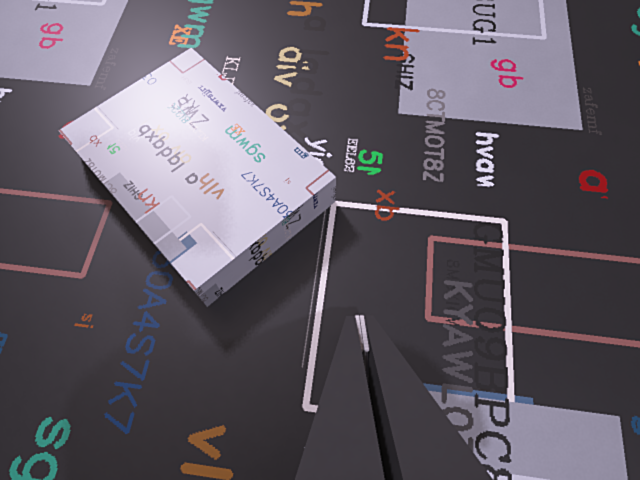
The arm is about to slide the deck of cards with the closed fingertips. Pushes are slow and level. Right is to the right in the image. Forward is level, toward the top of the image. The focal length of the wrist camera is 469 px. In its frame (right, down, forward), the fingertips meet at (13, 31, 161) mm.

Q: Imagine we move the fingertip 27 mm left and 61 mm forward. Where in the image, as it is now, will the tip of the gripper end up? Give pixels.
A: (286, 179)

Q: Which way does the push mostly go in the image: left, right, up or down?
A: up

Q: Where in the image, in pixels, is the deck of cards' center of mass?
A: (198, 166)

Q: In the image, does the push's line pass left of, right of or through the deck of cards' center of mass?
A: Right of it

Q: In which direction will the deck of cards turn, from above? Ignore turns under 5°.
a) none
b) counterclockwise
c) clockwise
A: b
